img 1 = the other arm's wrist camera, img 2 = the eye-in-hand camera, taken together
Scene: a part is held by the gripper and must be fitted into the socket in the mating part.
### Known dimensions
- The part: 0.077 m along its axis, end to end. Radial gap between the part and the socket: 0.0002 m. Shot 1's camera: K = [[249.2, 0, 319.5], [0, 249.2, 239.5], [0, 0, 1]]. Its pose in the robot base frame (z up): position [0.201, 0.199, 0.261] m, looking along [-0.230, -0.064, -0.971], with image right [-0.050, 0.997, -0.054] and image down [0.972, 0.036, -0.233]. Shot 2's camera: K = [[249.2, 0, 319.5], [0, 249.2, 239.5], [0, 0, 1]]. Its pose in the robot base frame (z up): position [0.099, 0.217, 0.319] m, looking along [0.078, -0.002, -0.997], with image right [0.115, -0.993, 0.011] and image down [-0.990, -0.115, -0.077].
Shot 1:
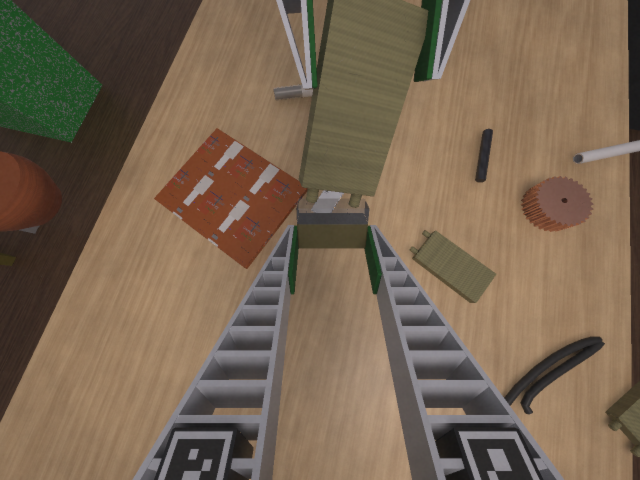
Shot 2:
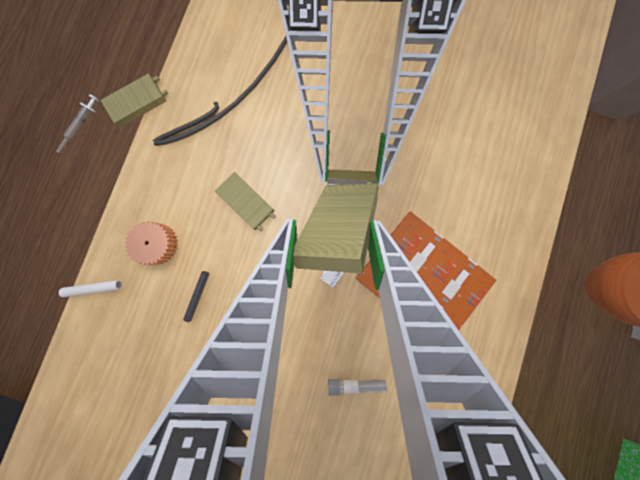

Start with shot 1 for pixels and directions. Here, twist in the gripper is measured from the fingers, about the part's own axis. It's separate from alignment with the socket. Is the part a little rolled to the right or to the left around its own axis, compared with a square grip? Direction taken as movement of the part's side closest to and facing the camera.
right

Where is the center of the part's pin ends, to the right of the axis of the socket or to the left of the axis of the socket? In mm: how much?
0.2 mm right

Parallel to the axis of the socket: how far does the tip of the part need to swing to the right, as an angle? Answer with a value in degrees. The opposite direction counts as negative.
11

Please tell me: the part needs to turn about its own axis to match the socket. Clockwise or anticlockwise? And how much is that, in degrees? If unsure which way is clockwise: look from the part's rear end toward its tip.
13° clockwise

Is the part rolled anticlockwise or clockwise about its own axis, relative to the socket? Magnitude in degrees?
13° anticlockwise

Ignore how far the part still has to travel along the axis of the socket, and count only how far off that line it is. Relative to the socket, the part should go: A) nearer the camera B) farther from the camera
B
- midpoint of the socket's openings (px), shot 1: (332,203)
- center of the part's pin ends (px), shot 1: (332,203)
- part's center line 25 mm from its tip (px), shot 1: (345,152)
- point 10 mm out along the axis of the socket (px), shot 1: (332,185)
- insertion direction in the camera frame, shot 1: [0.00, 0.87, 0.49]
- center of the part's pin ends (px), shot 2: (353,185)
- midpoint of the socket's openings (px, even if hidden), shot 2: (351,194)
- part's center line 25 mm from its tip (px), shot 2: (346,205)
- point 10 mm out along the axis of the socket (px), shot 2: (351,202)
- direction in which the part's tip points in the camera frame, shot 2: [0.27, -0.66, 0.70]
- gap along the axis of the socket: 3.5 mm
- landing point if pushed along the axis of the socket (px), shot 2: (353,182)
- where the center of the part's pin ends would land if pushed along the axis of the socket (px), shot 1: (332,210)

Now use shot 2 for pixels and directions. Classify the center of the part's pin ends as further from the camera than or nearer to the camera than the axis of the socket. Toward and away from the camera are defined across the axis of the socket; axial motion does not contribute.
nearer
